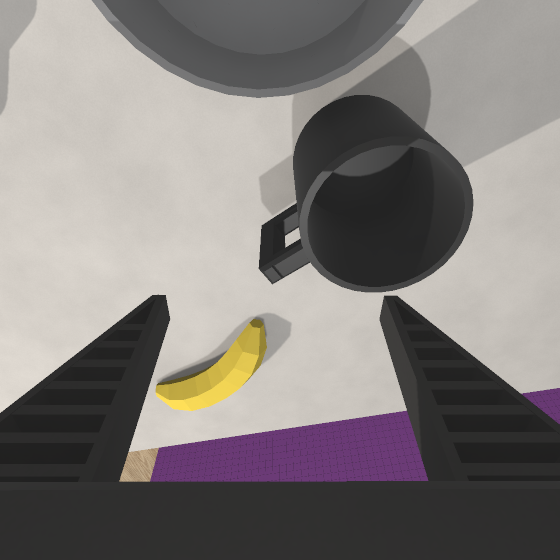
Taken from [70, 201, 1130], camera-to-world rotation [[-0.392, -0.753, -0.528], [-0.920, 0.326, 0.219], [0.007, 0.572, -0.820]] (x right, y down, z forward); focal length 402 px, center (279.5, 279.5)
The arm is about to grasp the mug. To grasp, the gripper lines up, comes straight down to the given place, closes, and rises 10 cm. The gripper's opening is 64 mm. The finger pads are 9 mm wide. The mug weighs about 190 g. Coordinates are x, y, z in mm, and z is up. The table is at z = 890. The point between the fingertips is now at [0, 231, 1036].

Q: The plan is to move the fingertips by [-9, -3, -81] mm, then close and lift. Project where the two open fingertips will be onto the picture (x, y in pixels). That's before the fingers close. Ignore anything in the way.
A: [221, 210] and [356, 210]

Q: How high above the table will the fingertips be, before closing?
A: 64 mm

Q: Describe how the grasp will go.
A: It's held firmly, and lifts cleanly.
